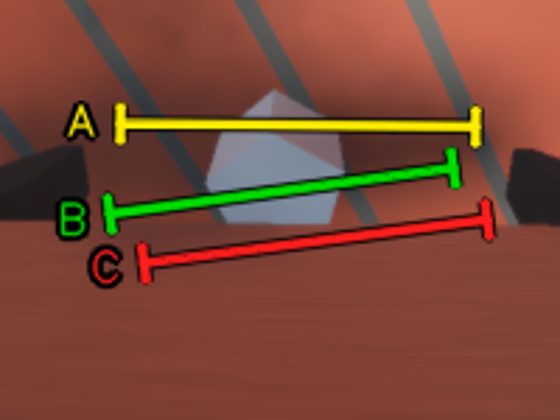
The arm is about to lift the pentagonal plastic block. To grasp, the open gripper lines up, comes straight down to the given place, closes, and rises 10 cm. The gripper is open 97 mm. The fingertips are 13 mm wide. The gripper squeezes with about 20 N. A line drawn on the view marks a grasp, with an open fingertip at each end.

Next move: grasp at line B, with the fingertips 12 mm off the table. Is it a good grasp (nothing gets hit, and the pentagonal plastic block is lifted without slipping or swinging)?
Yes.
